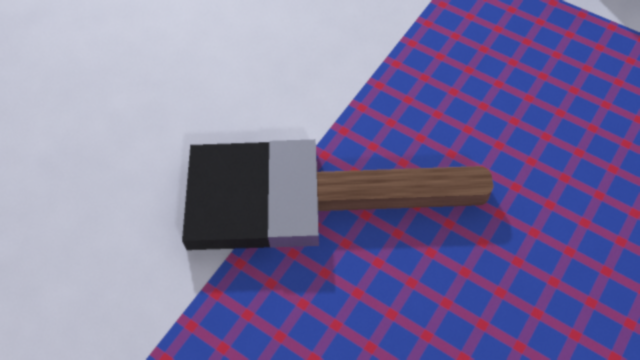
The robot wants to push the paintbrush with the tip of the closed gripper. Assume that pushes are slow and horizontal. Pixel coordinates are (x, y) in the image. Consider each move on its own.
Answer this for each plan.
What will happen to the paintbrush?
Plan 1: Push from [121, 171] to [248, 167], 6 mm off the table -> It slides, and turns clockwise by about 10° (seen from above).
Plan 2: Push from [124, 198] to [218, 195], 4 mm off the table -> It slides along with almost no turn.
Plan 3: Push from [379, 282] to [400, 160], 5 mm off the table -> It slides, and turns counterclockwise by about 25° (seen from above).
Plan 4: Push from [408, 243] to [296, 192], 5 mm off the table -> It slides along with almost no turn.
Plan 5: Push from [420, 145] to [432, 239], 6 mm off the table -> It slides, and turns clockwise by about 30° (seen from above).
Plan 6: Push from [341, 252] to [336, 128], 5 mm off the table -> It slides, and turns counterclockwise by about 35° (seen from above).
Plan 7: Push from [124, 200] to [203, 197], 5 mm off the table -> It slides along with almost no turn.
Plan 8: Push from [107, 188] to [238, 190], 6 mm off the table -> It slides along with almost no turn.
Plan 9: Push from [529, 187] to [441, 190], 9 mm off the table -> It slides along with almost no turn.
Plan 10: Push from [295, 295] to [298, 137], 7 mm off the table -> It slides, and turns clockwise by about 40° (seen from above).
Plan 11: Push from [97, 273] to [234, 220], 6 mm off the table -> It slides along with almost no turn.
